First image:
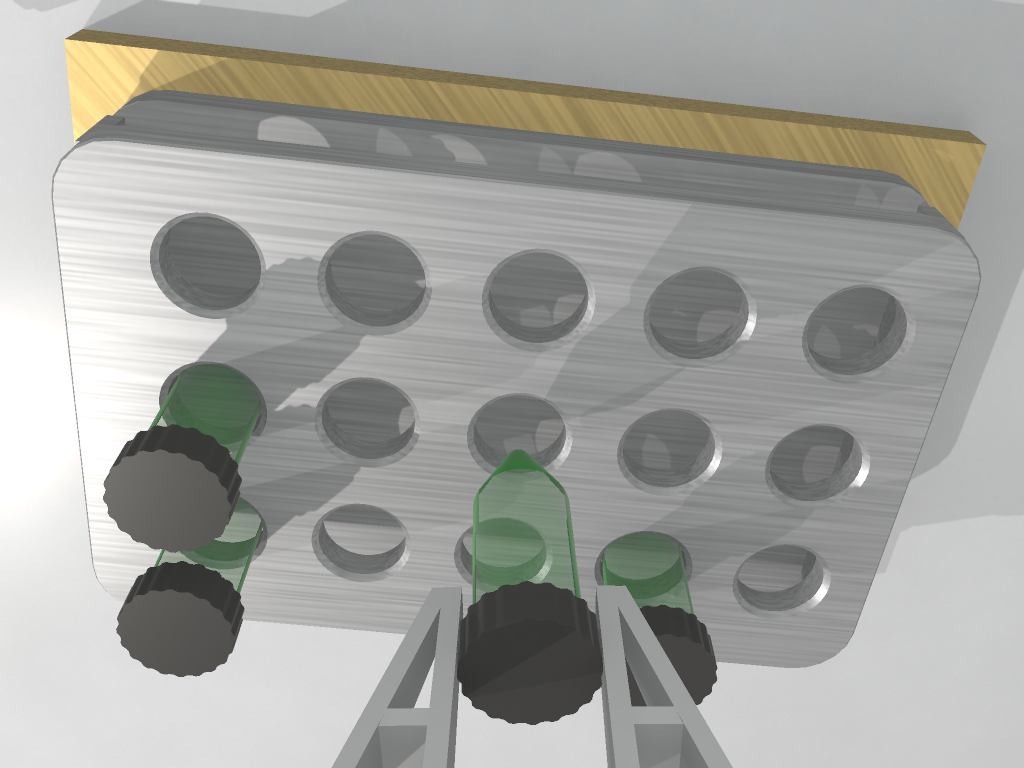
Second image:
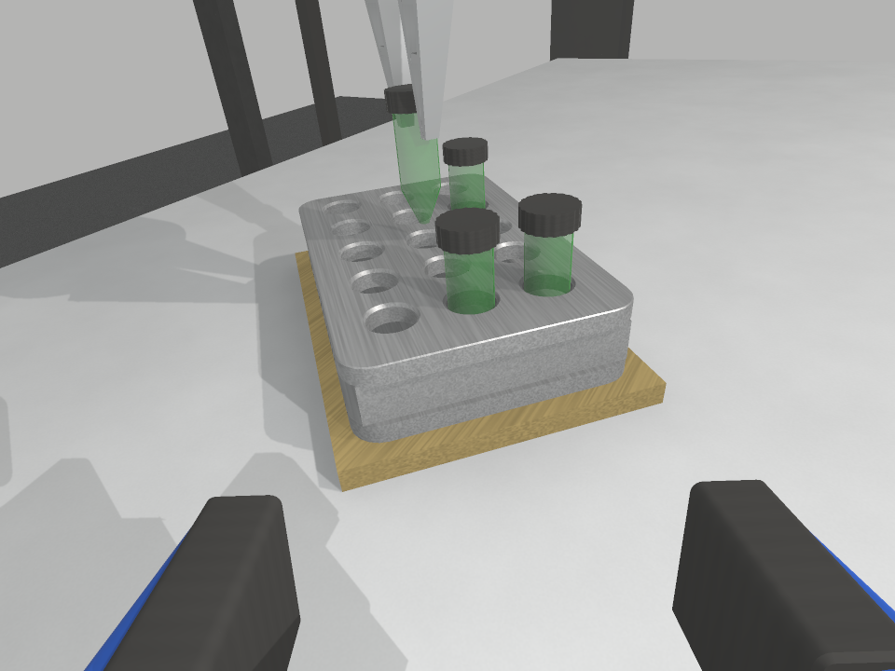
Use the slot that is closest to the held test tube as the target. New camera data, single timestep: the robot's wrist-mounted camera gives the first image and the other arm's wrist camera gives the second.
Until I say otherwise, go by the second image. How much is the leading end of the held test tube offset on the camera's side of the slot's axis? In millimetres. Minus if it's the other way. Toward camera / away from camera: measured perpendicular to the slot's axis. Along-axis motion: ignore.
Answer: 0.4

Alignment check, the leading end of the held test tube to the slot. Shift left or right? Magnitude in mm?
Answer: Right, 0.3 mm

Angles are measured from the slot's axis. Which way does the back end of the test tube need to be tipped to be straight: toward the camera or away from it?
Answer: The back end needs to be tipped toward the camera.

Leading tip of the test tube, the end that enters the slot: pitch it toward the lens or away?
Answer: Away
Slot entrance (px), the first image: x=519, y=438
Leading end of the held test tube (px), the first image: x=518, y=458
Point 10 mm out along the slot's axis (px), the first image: x=519, y=470
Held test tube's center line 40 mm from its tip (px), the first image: x=528, y=623
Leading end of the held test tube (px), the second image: x=424, y=222
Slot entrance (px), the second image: x=426, y=238
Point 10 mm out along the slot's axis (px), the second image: x=424, y=214
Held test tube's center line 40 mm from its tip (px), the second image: x=414, y=115
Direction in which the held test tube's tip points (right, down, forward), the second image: [0.08, 0.85, 0.53]
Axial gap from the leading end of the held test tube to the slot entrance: 7.1 mm
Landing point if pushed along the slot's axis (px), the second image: x=426, y=238
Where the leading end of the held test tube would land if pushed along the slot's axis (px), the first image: x=518, y=436
